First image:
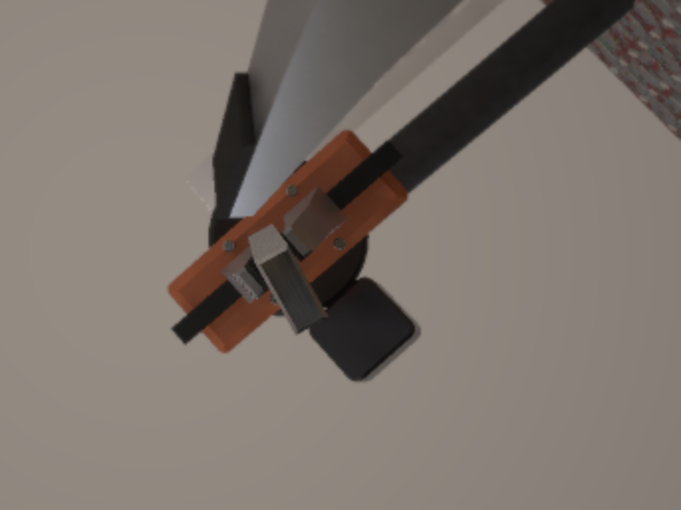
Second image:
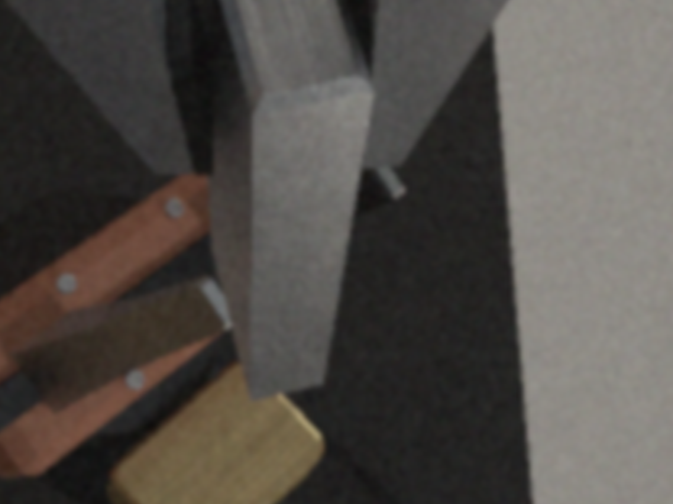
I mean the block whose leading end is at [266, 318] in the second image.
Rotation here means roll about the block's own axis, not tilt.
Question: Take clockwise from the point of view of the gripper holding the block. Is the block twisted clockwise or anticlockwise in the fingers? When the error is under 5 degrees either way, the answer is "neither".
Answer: Anticlockwise
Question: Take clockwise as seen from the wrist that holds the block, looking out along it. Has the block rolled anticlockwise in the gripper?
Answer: Yes
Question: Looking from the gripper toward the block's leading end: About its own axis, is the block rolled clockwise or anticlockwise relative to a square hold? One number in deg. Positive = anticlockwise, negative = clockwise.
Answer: 13
